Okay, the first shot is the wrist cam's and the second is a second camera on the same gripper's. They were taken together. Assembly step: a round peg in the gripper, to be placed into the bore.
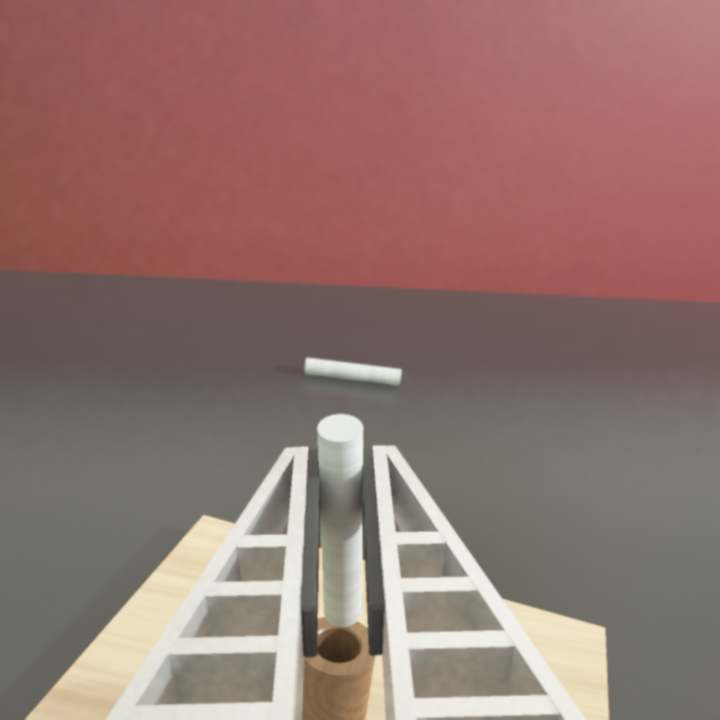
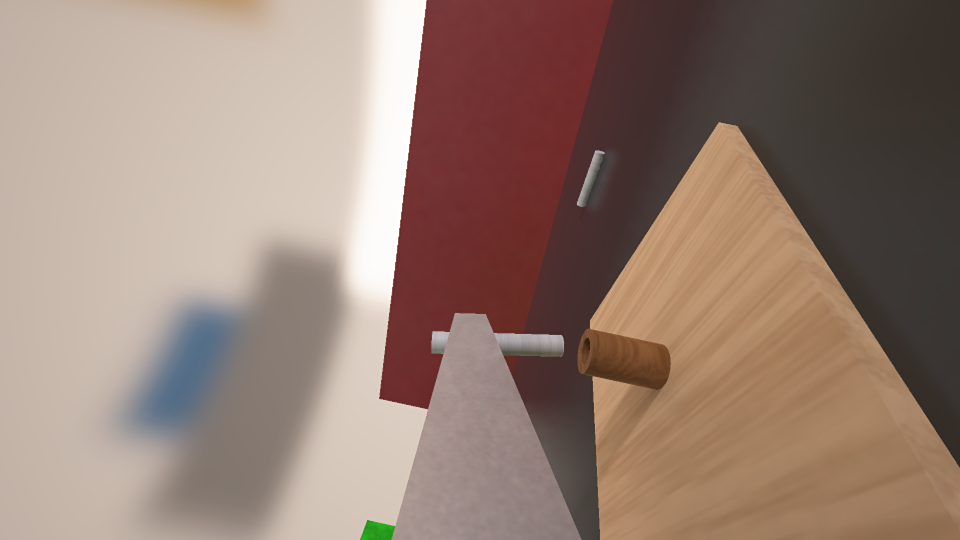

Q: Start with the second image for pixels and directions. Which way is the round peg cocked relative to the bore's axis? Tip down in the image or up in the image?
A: up
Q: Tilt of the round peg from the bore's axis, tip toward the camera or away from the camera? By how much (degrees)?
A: away, 2 degrees
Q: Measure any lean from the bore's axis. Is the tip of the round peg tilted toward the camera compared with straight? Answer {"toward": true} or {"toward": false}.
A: {"toward": false}
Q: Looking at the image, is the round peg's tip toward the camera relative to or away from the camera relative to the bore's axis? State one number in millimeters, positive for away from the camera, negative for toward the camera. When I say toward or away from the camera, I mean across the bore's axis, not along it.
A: -0.1
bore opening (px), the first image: (337, 643)
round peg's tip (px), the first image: (342, 610)
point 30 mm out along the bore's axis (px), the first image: (358, 483)
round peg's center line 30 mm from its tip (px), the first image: (340, 460)
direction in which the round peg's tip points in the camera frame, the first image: [0.00, 0.86, 0.51]
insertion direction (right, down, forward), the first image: [-0.11, 0.92, 0.38]
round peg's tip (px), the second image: (561, 345)
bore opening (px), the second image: (584, 350)
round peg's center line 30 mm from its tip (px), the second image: (452, 342)
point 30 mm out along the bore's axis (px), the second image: (478, 328)
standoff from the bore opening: 6.8 mm
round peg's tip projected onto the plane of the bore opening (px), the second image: (584, 350)
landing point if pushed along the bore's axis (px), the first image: (338, 644)
